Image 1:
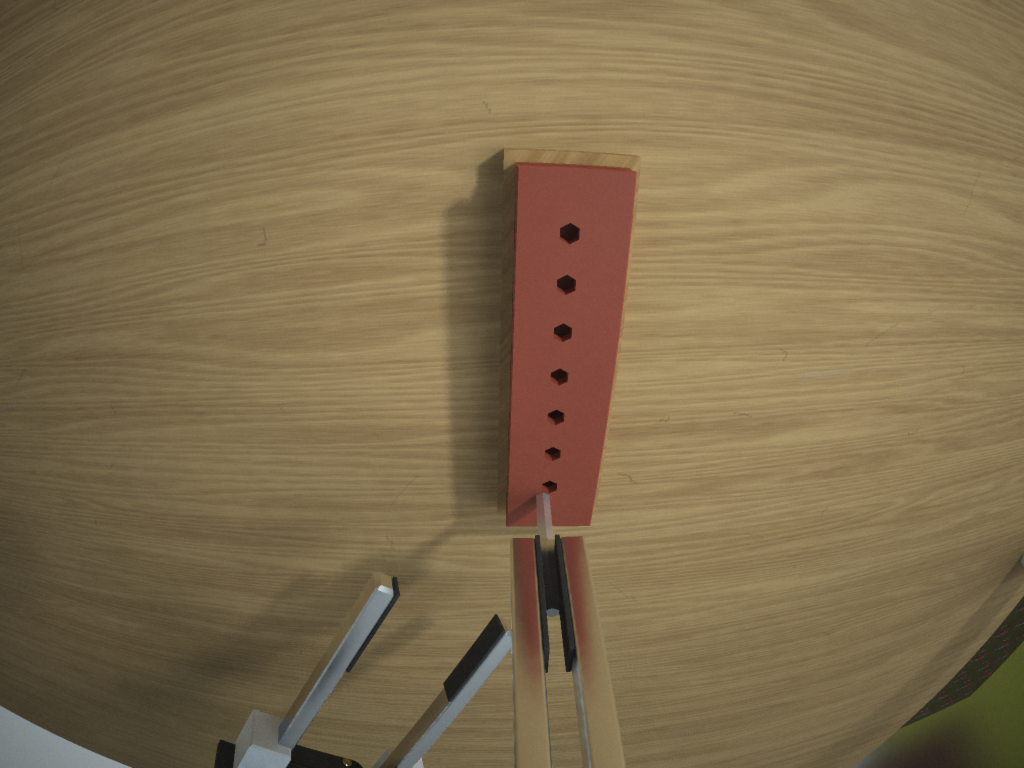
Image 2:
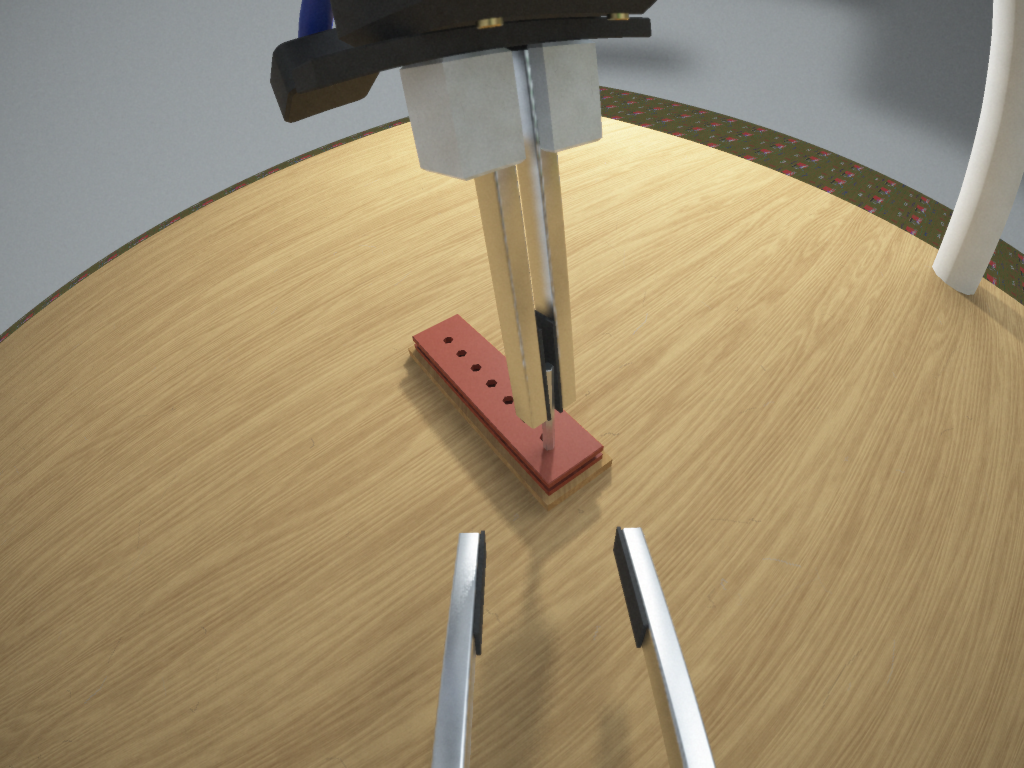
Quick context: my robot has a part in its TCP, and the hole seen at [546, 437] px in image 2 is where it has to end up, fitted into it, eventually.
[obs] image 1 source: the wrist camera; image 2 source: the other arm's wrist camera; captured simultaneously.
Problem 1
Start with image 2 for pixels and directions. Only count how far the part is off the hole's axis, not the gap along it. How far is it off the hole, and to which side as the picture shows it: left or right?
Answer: 1.0 mm to the right

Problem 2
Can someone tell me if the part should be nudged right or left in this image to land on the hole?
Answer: It should be nudged left.

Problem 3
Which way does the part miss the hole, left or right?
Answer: right

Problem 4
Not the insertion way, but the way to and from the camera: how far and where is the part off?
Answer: 4.4 mm too close to the camera

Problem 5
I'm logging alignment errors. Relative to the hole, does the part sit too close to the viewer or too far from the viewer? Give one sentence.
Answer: It sits too close to the viewer.

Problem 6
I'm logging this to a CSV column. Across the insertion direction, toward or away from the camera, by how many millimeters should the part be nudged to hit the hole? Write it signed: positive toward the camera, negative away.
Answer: -4.4
